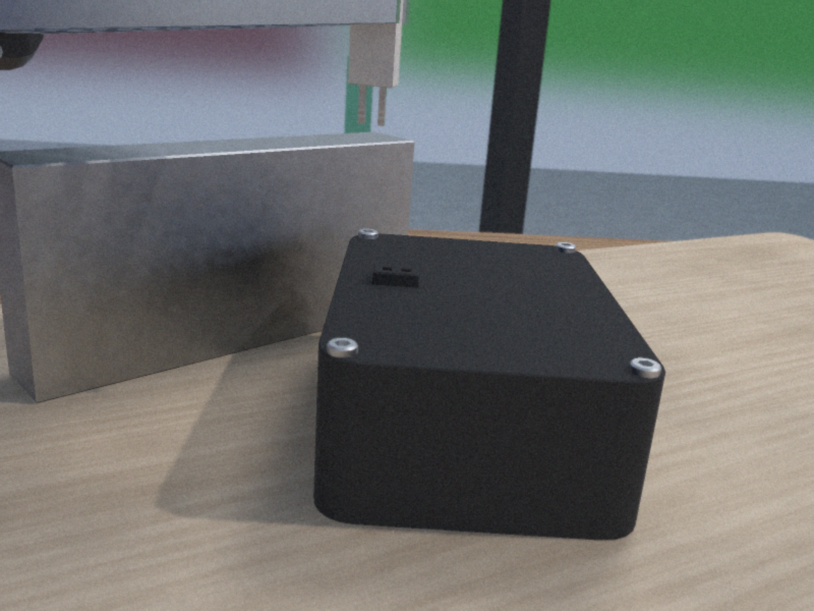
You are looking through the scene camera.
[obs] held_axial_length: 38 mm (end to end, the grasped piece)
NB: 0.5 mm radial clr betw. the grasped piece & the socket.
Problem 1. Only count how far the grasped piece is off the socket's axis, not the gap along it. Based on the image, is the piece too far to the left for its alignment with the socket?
Yes

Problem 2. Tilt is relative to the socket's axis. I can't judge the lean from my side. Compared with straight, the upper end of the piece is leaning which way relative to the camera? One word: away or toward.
toward

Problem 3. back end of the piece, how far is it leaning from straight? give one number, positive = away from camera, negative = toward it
-3.3°

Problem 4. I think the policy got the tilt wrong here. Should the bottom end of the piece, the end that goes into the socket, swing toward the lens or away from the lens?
toward
